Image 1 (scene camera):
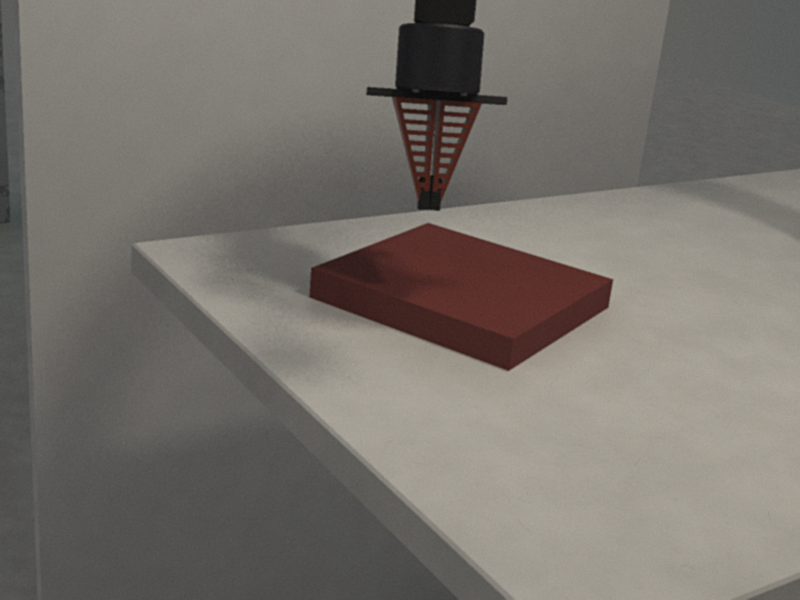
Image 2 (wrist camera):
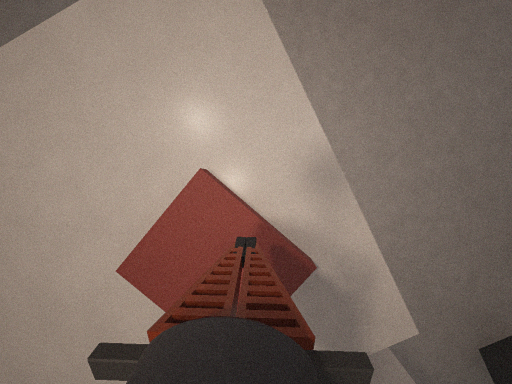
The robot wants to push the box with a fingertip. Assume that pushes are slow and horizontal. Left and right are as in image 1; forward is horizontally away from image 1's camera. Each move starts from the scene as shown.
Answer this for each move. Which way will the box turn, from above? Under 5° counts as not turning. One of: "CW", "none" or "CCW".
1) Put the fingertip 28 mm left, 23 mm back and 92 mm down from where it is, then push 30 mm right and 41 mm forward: none
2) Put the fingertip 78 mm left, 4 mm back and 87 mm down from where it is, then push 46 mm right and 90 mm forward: CW
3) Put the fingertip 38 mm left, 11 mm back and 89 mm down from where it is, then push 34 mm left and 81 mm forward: CW
